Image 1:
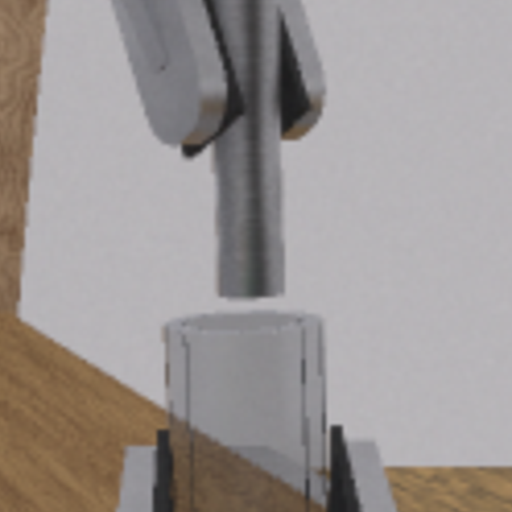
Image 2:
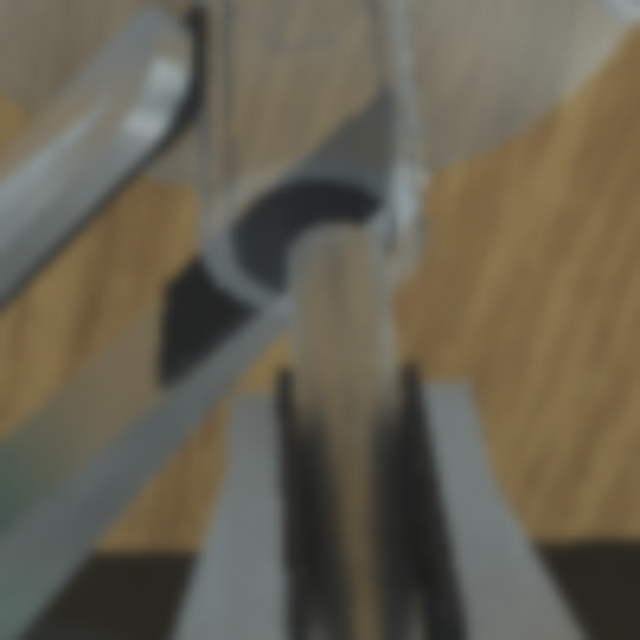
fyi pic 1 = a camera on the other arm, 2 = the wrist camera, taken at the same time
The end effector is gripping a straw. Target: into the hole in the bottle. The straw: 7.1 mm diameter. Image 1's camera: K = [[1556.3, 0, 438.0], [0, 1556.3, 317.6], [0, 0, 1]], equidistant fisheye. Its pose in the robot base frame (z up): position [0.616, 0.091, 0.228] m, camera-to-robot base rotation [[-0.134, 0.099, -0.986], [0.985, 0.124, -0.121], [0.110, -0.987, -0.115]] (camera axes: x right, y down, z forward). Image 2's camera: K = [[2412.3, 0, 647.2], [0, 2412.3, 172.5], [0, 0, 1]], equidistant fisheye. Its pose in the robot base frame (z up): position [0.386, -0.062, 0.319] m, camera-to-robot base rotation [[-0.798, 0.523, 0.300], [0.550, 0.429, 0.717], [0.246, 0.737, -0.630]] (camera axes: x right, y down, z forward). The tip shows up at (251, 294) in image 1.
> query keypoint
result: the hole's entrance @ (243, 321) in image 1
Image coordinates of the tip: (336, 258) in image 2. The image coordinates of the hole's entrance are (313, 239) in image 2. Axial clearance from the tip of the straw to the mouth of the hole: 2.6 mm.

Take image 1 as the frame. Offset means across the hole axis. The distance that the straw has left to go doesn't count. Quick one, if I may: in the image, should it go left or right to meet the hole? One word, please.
left

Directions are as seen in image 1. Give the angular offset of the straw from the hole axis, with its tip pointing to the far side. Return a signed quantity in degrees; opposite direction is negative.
0

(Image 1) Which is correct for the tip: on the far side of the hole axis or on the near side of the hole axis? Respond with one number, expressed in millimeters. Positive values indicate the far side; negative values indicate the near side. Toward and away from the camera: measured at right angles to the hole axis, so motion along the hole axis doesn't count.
1.4

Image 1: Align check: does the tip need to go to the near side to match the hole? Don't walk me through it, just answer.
Yes

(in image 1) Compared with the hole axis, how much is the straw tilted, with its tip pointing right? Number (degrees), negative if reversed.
0
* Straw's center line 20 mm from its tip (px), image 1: (245, 102)
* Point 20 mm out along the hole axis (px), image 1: (237, 127)
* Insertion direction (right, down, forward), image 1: [0.02, 0.99, 0.14]
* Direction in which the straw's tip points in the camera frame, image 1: [0.02, 0.99, 0.14]
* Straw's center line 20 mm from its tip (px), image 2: (353, 476)
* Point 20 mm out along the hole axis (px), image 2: (327, 452)
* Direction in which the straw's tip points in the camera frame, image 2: [-0.14, -0.70, 0.70]
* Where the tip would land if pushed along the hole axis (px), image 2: (334, 232)
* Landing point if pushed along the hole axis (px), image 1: (252, 319)

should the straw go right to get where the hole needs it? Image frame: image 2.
no
